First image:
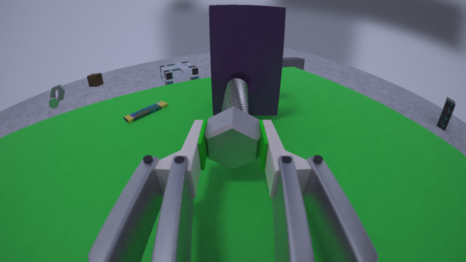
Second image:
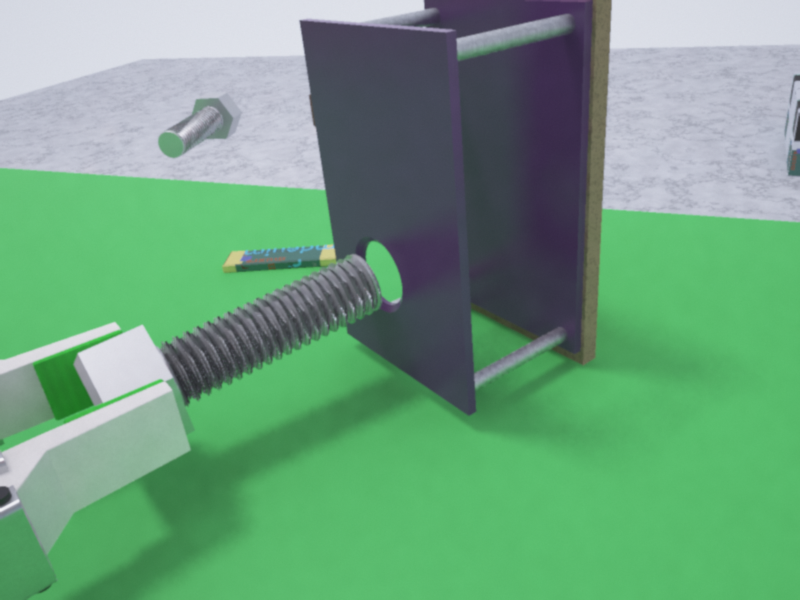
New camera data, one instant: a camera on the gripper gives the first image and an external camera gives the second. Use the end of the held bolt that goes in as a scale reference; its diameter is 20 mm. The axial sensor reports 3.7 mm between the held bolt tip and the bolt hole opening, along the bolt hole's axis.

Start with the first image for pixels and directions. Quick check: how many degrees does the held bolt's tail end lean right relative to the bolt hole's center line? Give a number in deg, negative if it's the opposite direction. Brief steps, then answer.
Tip at (236, 87)
50 mm back along its center line: (234, 116)
If it were straight, that would be at (238, 111)
The difference has a component of 3.8 px left
At about 1.42 px/mm, that's 3.8 / 1.42 = 2.7 mm
Its tail end leans asin(2.7 / 50) = 3° that way, so its tip points right
So: -3

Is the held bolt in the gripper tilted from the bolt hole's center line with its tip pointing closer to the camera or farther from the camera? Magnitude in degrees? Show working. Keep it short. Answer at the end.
If it were straight, the held bolt would be seen about 19° from end-on
It's seen about 24° from end-on
Its tail end leans 24 - 19 = 5° farther from the camera, so its tip points closer to the camera
So: 5° closer

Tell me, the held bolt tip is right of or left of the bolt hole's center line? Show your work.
Tip at (236, 87), bolt hole at (238, 84)
Gap along the axis ≈ 3.7 mm
Pushed straight in, it lands at (236, 86)
Its miss has a component of 1.9 px left
Scale that way ≈ 1.06 px/mm
Offset = 1.9 / 1.06 = 1.8 mm
So: left

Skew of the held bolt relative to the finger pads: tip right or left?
right

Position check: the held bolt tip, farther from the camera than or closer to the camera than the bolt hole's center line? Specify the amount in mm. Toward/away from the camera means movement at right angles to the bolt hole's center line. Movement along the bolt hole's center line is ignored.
1.4 mm farther

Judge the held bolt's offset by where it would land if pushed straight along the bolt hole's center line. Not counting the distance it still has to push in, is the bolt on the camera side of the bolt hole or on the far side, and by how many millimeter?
On the far side, 1.4 mm.
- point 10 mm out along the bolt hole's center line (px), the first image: (238, 88)
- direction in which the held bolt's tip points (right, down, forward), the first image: [0.05, -0.60, 0.80]
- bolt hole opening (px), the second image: (377, 275)
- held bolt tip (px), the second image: (365, 281)
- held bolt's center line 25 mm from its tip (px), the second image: (296, 315)
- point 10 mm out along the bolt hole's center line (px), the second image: (351, 286)
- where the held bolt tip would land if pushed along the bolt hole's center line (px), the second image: (375, 277)

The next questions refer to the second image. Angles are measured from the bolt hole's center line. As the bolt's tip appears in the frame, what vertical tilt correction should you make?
Tip tilted down

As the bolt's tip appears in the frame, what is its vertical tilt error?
Tip tilted up
